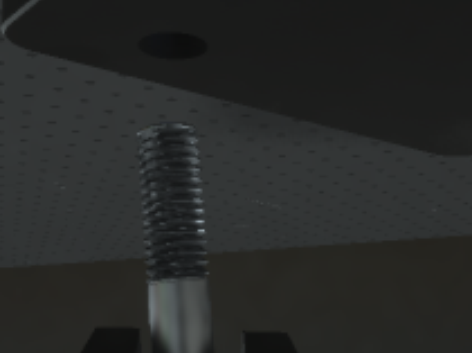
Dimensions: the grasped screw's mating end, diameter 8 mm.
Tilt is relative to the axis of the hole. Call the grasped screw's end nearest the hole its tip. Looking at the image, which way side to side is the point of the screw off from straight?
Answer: Left
